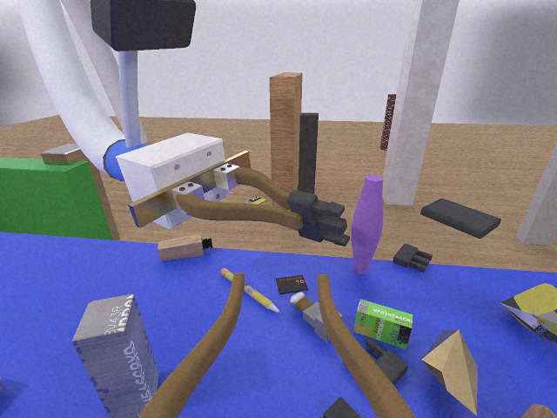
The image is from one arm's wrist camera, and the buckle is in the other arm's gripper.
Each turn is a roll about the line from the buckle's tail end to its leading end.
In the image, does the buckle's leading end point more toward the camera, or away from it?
Toward
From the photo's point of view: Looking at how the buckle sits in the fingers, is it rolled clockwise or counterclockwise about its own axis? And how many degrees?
Counterclockwise, 18°
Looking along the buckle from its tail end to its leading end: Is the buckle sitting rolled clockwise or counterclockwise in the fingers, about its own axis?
Clockwise
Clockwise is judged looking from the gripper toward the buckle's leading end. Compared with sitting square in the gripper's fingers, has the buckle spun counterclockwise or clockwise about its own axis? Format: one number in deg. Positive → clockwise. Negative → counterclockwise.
18
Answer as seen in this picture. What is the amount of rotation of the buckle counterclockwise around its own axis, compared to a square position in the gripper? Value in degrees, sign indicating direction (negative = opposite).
18
